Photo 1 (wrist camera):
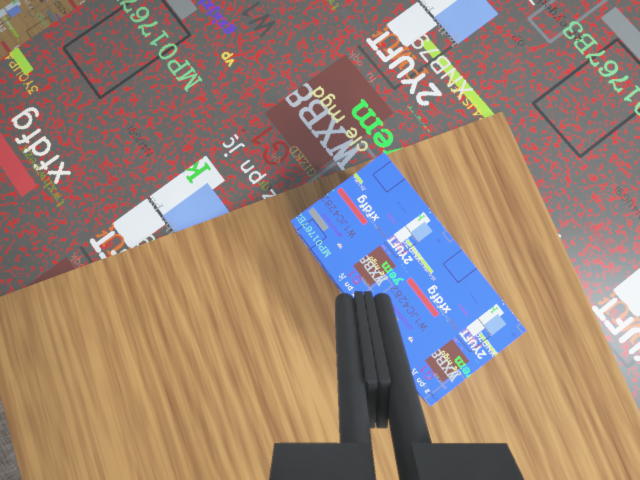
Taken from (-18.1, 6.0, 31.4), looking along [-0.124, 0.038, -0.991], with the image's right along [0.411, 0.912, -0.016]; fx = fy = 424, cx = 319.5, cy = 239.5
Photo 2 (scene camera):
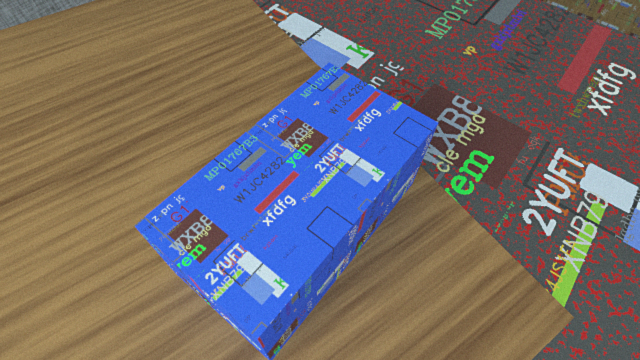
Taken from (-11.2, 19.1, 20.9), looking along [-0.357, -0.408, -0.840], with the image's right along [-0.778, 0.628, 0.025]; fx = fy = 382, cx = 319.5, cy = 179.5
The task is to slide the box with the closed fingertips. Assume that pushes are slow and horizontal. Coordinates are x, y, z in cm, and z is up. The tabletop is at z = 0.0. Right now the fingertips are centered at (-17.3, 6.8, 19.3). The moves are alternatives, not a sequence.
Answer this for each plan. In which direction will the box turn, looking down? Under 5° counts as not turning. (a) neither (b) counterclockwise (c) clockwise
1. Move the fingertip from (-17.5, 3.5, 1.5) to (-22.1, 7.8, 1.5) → c
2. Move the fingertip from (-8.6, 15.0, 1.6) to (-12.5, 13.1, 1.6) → a
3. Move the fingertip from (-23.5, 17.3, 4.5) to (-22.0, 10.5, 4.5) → b
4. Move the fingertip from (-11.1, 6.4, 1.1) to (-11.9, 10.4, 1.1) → b
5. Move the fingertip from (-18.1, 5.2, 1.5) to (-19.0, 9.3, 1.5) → c
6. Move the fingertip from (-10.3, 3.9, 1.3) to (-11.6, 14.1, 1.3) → b
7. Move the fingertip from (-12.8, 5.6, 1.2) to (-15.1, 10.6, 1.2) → b
